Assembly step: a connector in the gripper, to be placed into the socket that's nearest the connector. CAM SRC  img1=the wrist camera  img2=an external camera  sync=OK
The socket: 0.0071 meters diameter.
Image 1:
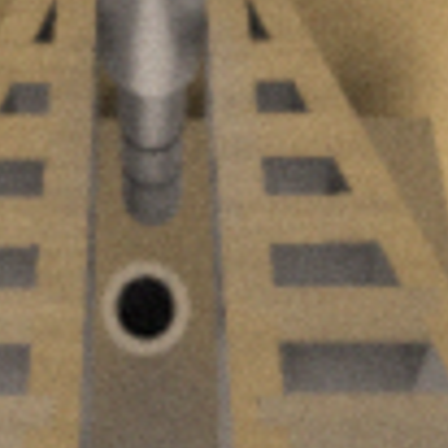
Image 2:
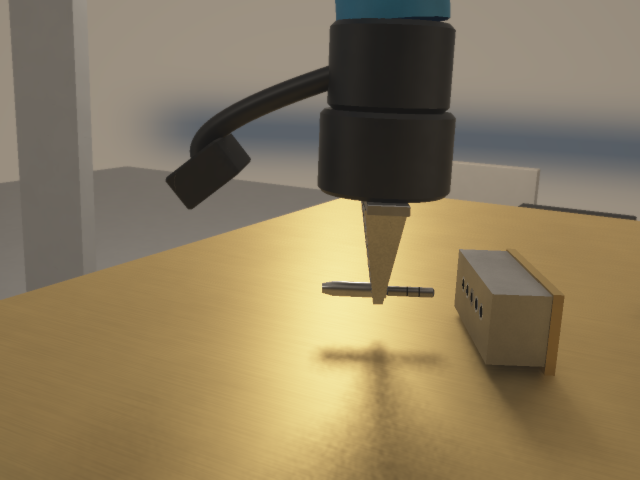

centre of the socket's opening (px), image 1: (145, 307)
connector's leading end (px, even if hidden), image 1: (151, 200)
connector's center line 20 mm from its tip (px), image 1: (151, 103)
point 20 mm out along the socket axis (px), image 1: (144, 229)
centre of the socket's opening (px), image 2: (467, 290)
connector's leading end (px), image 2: (433, 292)
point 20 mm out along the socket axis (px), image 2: (435, 289)
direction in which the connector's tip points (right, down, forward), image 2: [1.00, 0.04, -0.01]
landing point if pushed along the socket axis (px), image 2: (466, 294)
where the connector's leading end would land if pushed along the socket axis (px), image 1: (152, 282)
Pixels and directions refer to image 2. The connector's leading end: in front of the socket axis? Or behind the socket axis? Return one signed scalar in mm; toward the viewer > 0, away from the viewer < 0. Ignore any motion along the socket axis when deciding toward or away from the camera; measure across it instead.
-1.6
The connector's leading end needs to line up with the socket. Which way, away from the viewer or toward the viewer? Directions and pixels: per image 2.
toward
